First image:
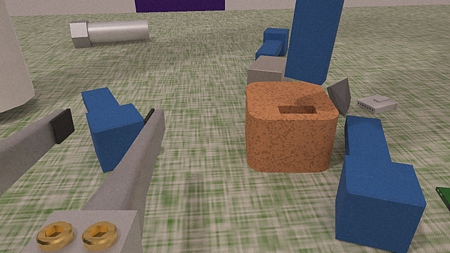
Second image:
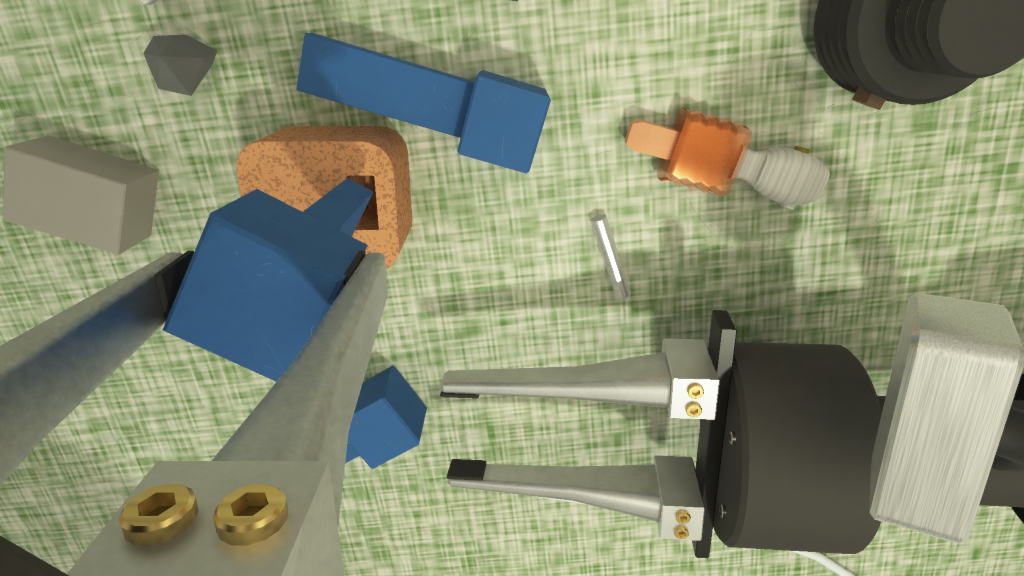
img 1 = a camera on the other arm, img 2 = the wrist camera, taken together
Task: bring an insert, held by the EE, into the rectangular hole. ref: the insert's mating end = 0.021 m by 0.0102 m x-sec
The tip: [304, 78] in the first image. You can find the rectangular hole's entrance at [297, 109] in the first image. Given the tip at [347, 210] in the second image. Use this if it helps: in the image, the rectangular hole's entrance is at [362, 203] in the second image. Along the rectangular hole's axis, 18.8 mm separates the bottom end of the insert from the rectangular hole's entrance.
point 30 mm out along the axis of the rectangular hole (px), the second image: [343, 227]
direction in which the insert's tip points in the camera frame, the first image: [-0.05, 0.86, 0.51]
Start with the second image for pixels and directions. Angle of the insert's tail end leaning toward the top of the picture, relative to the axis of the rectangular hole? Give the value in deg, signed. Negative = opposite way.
4
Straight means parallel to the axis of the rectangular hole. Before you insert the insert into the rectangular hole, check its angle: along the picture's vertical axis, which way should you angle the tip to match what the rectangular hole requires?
Up
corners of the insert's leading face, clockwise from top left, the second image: [346, 177], [373, 191], [348, 242], [322, 229]
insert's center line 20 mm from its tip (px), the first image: [311, 42]
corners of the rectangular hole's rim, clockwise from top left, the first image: [277, 105], [313, 105], [317, 113], [280, 113]
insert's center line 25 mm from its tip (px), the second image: [329, 228]
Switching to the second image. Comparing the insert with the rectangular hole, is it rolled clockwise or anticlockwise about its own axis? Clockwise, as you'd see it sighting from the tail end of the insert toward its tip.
clockwise
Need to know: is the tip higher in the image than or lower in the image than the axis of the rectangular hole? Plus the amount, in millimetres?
2.5 mm higher
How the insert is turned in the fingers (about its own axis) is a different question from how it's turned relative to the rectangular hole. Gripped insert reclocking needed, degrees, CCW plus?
+29°
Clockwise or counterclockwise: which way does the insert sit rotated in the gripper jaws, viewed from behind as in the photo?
Clockwise
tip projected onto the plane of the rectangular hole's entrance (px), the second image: [359, 196]
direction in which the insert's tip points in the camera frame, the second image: [-0.02, -0.33, 0.94]
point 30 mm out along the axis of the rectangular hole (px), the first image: [303, 59]
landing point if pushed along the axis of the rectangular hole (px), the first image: [301, 108]
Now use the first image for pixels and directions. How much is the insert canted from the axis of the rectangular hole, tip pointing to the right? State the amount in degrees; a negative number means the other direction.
-4
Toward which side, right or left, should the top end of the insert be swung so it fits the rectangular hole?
left
